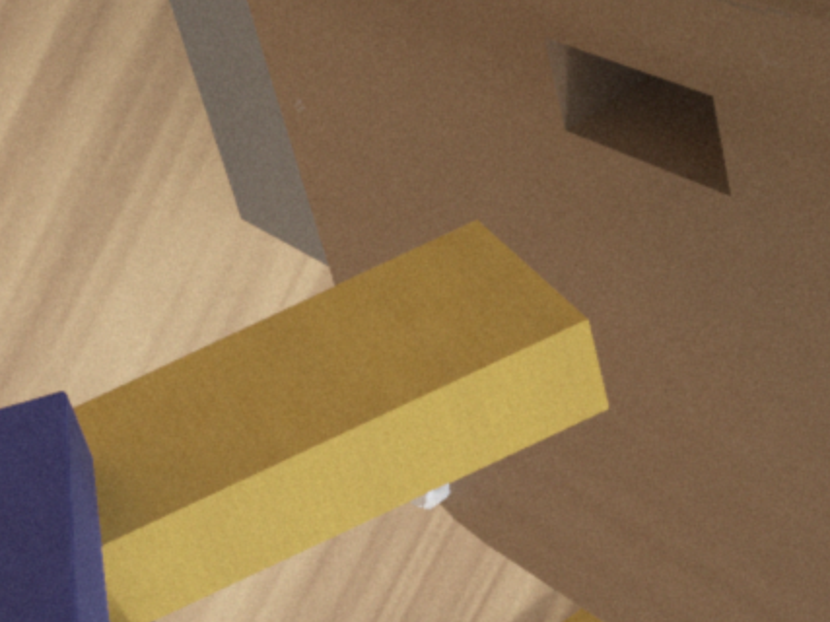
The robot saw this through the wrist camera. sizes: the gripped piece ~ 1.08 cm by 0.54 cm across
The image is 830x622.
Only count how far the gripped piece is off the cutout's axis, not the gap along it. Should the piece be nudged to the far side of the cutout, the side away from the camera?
No

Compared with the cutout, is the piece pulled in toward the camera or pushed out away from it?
Pushed out

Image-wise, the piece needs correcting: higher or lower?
Higher

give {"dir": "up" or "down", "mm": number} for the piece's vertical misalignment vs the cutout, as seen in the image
{"dir": "down", "mm": 5}

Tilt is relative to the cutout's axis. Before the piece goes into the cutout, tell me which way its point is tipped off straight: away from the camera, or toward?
Toward

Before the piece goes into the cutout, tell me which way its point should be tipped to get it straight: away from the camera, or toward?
Away

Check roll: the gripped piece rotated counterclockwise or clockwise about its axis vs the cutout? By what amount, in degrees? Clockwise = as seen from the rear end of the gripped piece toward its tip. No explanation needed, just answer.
0°

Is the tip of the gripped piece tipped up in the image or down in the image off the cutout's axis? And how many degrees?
8° down

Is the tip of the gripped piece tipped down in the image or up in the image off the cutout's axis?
Down

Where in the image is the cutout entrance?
(634, 114)

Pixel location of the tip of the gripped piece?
(540, 310)

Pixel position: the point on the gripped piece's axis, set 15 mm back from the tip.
(261, 441)

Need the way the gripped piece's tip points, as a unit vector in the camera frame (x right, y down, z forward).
[0.91, -0.42, 0.02]

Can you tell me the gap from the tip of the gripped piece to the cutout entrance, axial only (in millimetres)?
8

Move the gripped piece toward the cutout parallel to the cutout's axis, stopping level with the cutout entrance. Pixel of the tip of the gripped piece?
(663, 228)
